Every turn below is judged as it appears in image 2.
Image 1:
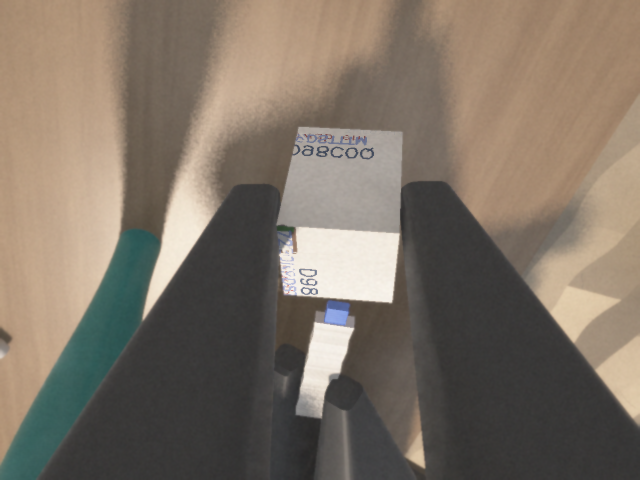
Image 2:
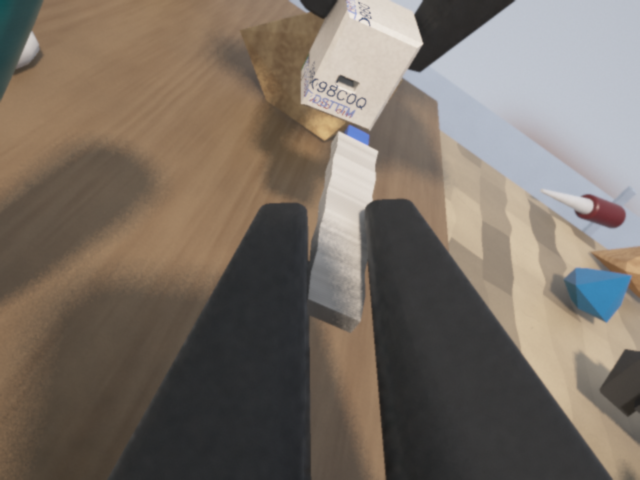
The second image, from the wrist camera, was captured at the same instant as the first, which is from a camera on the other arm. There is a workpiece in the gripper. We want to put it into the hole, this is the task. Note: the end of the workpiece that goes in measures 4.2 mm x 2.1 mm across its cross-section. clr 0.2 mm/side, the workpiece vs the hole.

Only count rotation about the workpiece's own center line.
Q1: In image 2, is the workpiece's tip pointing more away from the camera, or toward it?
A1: away
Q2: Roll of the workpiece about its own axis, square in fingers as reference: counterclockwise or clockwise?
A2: clockwise
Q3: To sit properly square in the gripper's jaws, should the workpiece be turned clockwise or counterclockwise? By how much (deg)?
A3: 28.3° counterclockwise
